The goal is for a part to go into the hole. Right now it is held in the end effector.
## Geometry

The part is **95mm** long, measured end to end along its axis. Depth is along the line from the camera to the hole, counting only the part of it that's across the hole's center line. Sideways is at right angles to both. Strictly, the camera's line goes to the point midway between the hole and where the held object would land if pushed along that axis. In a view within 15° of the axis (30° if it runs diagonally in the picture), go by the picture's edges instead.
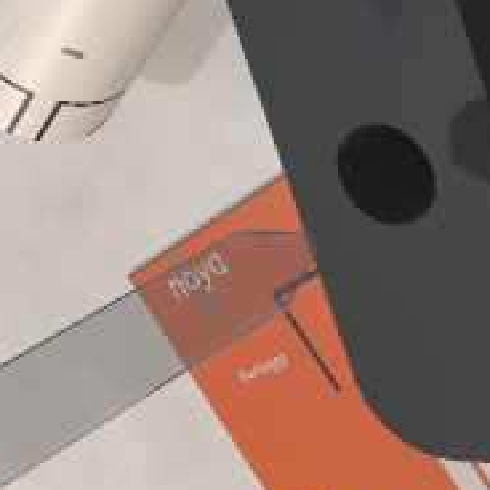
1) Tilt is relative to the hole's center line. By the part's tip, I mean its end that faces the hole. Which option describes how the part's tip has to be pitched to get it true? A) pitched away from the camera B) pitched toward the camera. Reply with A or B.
A

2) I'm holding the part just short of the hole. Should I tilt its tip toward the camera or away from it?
Away from the camera.

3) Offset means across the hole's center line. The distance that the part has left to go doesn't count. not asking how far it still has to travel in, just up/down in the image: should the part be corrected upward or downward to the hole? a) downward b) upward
b

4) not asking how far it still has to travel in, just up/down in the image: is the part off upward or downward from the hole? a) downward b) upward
a
